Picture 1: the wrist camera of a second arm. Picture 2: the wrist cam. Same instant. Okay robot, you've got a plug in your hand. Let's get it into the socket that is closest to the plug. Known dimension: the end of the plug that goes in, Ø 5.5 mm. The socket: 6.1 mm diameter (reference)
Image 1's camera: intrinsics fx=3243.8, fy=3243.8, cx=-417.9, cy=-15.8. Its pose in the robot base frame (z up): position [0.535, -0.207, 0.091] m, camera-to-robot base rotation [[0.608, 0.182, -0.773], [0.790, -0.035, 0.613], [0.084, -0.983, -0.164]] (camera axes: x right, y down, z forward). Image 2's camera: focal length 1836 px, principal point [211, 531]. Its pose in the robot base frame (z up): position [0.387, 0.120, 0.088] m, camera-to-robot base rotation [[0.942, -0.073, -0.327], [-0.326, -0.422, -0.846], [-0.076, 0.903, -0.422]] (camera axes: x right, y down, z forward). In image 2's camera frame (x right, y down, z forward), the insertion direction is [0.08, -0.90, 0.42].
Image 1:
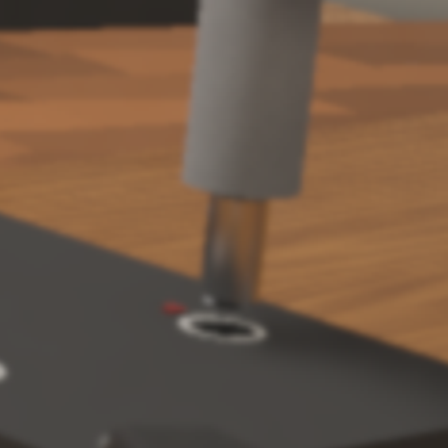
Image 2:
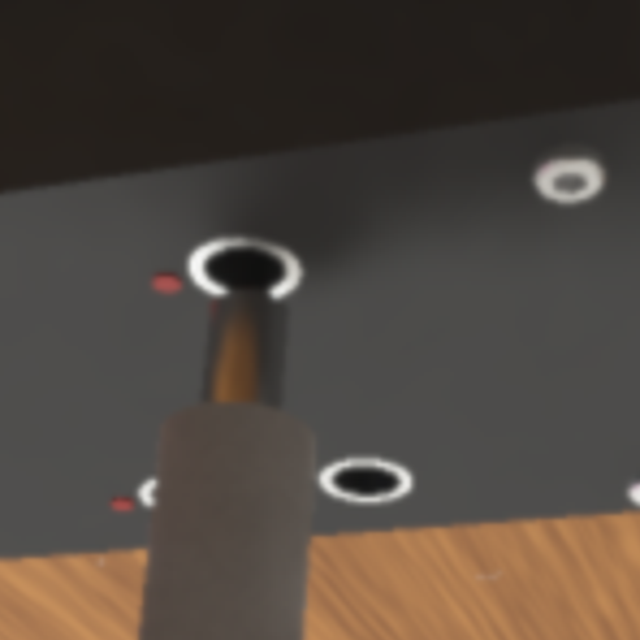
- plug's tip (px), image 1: [228, 304]
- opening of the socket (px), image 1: [222, 328]
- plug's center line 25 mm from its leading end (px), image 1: [258, 32]
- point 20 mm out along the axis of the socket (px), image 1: [248, 113]
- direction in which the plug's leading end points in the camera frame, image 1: [-0.08, 0.98, 0.16]
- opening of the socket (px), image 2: [245, 269]
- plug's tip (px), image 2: [250, 300]
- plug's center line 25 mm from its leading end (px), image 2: [221, 633]
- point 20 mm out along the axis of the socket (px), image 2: [224, 526]
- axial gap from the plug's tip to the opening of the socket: 2.5 mm
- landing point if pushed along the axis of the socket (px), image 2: [252, 270]
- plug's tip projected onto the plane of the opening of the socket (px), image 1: [224, 330]

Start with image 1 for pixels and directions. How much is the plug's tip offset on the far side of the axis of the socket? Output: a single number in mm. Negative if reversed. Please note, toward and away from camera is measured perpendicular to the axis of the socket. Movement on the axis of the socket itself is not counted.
-0.5
